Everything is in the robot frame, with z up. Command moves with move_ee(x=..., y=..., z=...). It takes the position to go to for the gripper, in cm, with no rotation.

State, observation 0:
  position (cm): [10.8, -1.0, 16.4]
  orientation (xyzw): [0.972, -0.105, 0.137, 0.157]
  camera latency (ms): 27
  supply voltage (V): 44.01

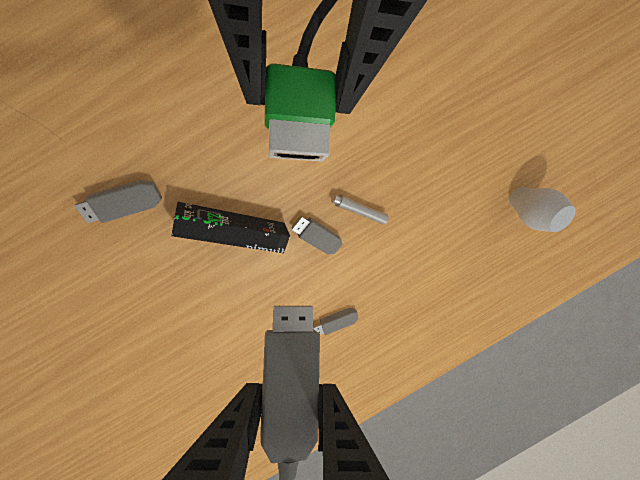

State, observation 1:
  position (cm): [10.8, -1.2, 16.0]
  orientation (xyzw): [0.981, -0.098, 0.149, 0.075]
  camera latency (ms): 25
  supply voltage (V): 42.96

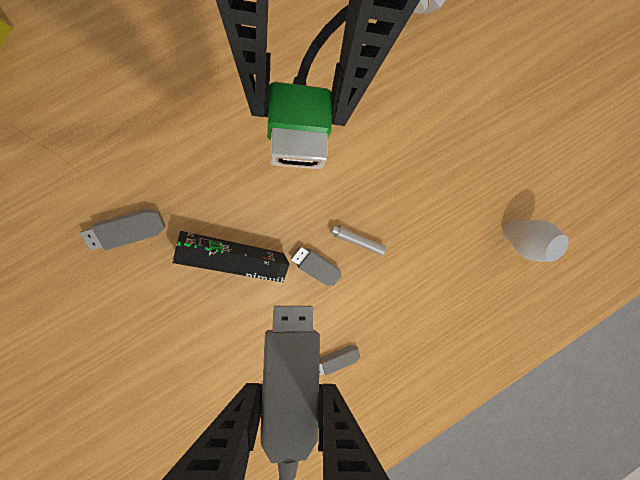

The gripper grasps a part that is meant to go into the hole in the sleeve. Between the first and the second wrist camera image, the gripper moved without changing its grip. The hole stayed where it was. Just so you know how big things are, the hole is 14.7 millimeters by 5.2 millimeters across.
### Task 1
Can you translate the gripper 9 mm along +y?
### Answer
move_ee(x=10.8, y=-0.3, z=16.0)

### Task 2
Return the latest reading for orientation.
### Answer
[0.981, -0.098, 0.149, 0.075]

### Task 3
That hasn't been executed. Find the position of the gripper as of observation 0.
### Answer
[10.8, -1.0, 16.4]
